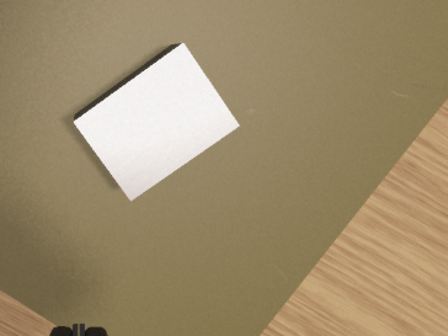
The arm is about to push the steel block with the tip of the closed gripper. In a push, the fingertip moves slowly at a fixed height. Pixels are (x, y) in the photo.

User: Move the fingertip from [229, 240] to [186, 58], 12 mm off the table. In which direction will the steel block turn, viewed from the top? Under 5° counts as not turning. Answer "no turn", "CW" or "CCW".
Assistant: CCW
